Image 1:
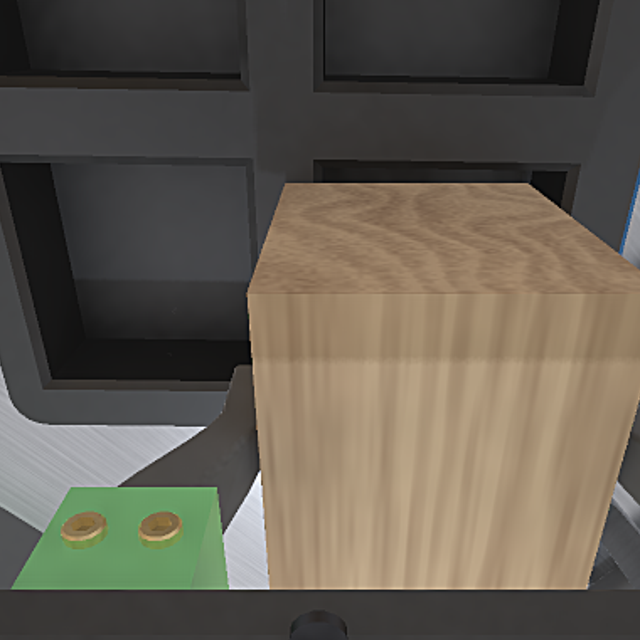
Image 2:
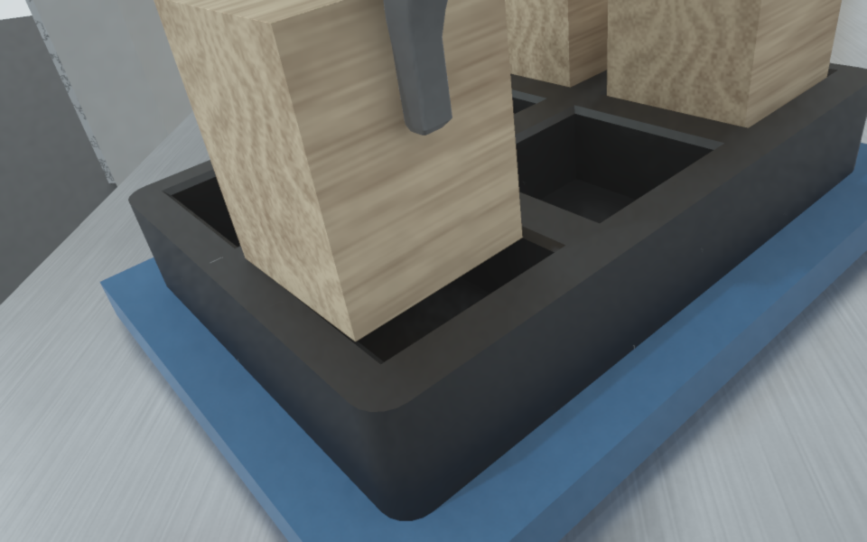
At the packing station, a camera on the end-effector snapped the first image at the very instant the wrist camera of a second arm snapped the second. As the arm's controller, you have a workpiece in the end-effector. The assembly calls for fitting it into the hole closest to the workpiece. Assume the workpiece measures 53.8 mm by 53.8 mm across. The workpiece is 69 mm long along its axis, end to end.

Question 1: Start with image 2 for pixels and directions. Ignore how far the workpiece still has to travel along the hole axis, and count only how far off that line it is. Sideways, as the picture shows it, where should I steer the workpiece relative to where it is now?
Further right

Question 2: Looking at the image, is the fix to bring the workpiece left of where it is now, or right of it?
The fix is to bring it right.

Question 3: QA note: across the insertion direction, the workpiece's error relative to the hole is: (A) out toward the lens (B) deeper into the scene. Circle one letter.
B

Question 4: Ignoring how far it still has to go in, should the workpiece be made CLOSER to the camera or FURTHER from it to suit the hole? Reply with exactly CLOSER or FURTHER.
CLOSER

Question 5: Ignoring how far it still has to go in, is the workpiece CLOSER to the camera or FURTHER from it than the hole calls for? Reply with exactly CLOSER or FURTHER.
FURTHER
